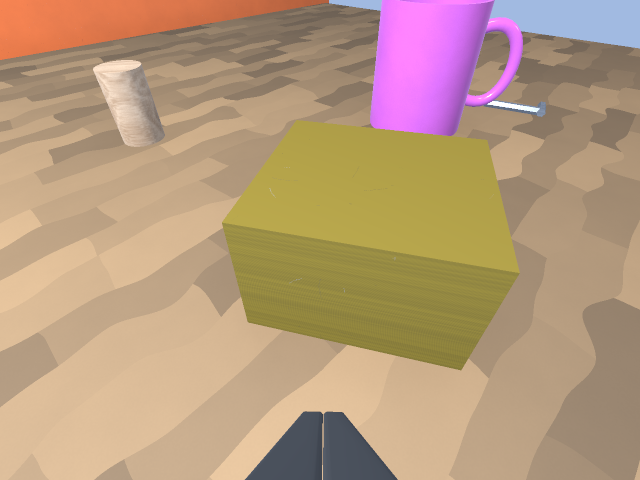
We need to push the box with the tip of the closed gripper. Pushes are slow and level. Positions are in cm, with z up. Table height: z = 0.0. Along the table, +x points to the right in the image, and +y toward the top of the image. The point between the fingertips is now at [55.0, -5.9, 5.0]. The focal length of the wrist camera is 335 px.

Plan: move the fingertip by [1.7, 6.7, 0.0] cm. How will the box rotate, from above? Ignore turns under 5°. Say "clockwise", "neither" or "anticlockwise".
neither
